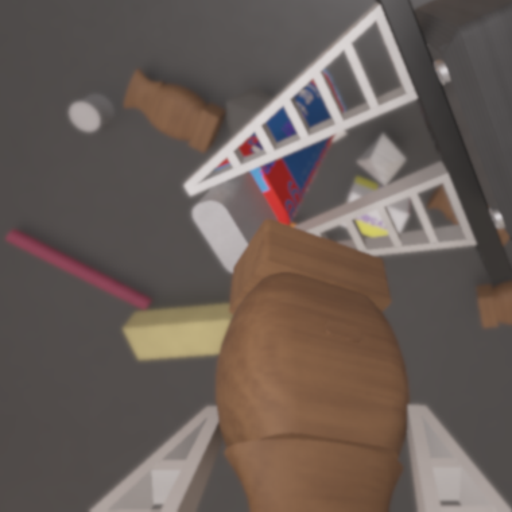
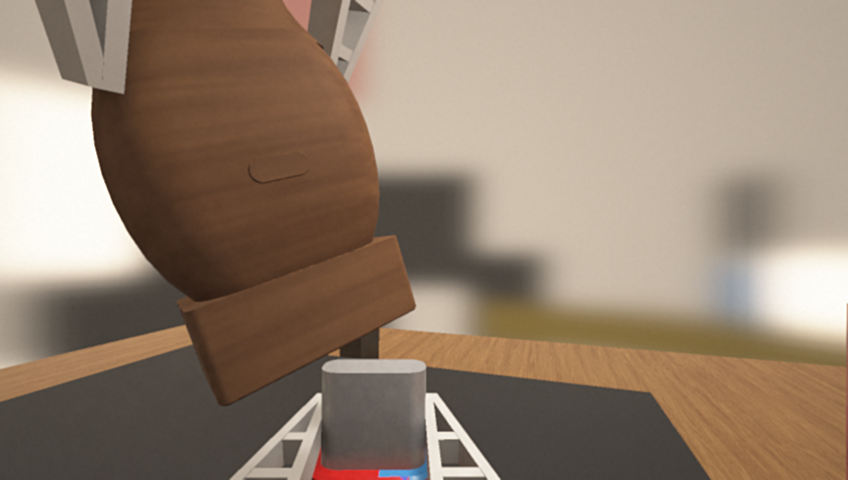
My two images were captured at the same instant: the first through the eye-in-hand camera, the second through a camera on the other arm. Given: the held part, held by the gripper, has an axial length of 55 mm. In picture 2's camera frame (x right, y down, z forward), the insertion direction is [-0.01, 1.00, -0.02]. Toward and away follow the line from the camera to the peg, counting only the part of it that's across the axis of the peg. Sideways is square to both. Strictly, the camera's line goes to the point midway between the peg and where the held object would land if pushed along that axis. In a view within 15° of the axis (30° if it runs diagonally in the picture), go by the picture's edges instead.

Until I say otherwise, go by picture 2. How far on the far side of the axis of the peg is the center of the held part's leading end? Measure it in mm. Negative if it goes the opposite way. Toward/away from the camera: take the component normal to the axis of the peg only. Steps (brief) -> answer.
Picture 2: leading end at (314,340), peg at (374,365)
Picture 1: leading end at (310,263), peg at (225,238)
Let g be the gap along the axis, d the offset away from picture 2's camera, and s the offset to the right in picture 2
s ≈ -9.8 mm
In picture 2 it looks 3.5 mm out along the axis: 0.96 g + 0.29 d + 0.02 s = 3.5
In picture 1 it looks -4.7 mm out along the axis: 0.64 g + 0.71 d - 0.3 s = -4.7
Solving: g = 9.8 mm, d = -19.6 mm
Final answer: -19.6

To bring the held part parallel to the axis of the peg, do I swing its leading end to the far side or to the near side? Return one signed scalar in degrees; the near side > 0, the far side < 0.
+6

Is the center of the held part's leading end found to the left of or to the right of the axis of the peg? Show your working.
Leading end at (314,340), peg at (374,365)
Gap along the axis ≈ 9.9 mm
Pushed straight on, it lands at (313,411)
Its miss has a component of 59.4 px left
Scale that way ≈ 6.08 px/mm
Offset = 59.4 / 6.08 = 9.8 mm
Final answer: Left

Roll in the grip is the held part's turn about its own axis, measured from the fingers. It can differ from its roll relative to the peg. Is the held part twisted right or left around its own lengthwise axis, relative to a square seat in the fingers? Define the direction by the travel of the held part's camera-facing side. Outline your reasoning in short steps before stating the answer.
Across its leading end, its midline runs from (211,390) to (391,303)
Square in the fingers, that would run from (238,398) to (361,303)
So it's rolled about 31° left
Final answer: Left

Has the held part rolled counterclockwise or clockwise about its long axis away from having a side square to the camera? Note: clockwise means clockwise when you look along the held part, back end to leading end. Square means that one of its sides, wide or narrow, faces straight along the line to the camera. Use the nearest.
Counterclockwise

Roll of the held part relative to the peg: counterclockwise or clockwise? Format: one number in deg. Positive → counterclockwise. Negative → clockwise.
+34

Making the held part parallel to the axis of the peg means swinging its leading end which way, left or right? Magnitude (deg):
17 degrees left

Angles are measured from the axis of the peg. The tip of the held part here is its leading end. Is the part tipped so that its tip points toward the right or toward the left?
Its tip points toward the right.
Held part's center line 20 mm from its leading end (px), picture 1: (314,347)
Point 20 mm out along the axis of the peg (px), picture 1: (186,295)
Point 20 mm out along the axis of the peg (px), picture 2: (375,262)
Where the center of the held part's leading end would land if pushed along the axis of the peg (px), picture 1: (320,237)

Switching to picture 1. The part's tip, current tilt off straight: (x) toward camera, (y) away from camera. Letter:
x

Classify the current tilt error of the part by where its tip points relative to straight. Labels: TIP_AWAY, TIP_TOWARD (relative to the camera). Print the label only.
TIP_TOWARD
